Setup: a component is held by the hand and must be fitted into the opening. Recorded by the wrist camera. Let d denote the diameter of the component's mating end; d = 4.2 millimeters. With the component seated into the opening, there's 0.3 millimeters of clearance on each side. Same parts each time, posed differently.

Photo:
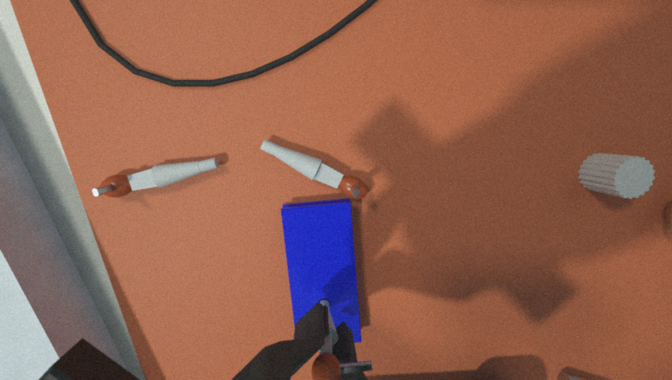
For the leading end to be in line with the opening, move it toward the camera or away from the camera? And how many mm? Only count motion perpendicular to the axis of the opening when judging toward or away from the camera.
0.0 mm
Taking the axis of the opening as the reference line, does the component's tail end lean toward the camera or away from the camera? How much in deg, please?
0 degrees
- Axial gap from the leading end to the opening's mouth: 0.1 mm

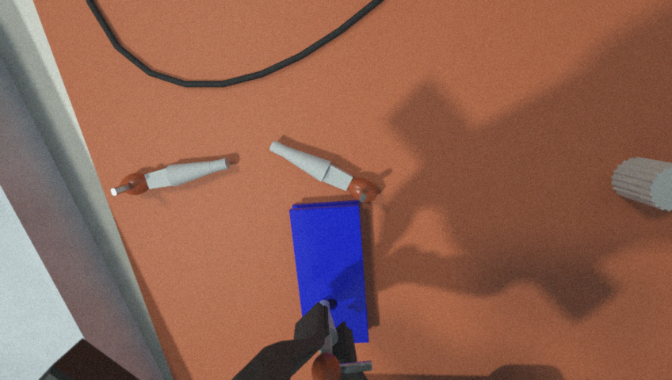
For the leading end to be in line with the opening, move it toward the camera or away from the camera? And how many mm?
Away, 0.3 mm
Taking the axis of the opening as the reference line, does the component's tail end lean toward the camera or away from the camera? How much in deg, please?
Toward, 4 degrees
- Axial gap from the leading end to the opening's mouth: 1.3 mm

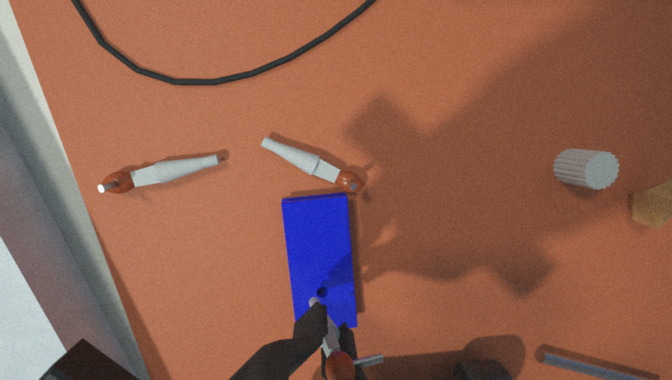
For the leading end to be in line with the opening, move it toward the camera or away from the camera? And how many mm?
Away, 1.1 mm
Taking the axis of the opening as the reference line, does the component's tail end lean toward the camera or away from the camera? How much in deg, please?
Away, 3 degrees
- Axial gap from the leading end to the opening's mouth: 8.3 mm

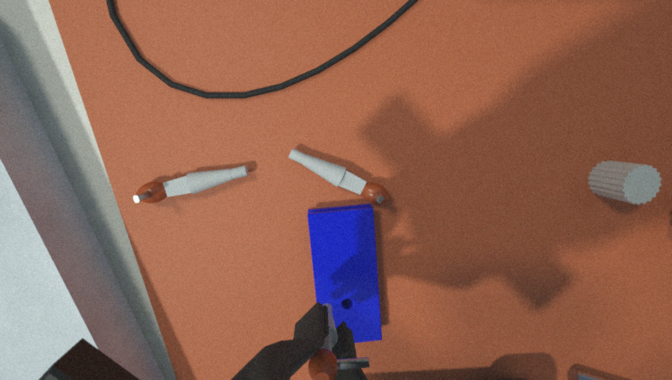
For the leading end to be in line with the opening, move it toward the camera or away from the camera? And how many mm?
Away, 3.0 mm
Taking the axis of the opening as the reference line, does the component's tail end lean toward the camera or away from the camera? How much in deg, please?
Toward, 5 degrees
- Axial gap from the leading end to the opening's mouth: 6.5 mm

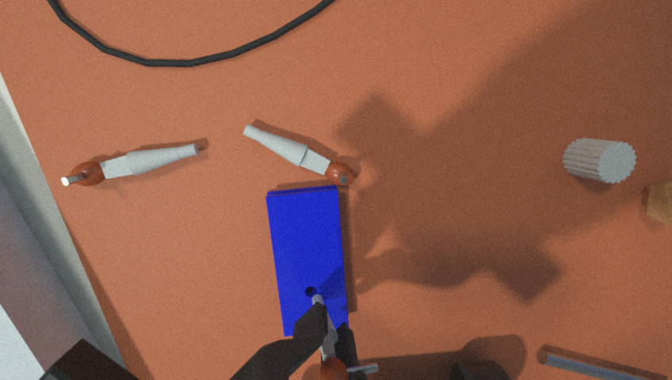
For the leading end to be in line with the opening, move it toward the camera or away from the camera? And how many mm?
Toward, 2.9 mm
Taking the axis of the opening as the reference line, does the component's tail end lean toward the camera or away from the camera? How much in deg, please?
Away, 5 degrees
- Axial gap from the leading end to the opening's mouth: 0.4 mm

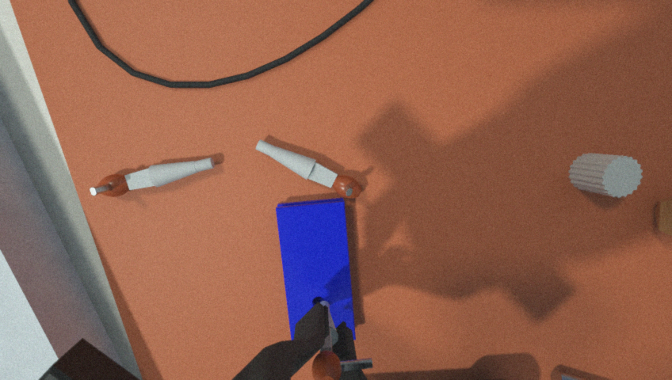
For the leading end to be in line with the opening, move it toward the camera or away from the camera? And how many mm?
Toward, 0.4 mm
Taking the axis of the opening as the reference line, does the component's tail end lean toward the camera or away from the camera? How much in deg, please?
Toward, 1 degree
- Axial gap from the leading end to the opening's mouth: 2.0 mm

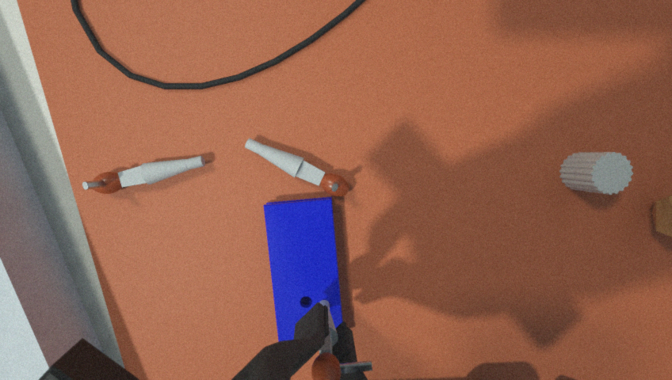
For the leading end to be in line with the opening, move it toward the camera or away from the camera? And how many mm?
Toward, 0.2 mm
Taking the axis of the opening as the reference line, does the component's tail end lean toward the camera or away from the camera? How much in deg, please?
Away, 4 degrees
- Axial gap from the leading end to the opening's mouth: 0.3 mm

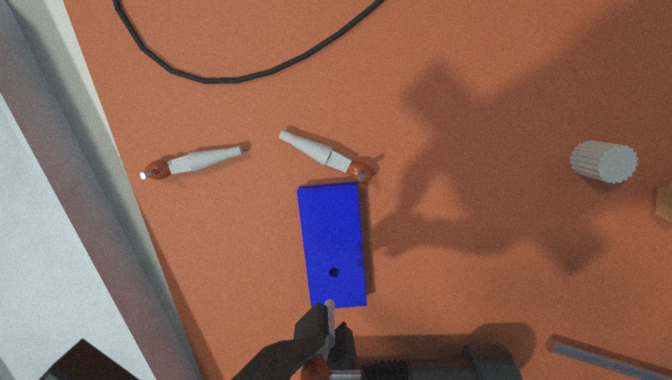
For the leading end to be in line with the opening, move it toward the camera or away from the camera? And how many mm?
Toward, 1.8 mm
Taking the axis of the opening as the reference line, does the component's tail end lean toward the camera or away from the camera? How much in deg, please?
Toward, 1 degree
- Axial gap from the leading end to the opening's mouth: 22.3 mm
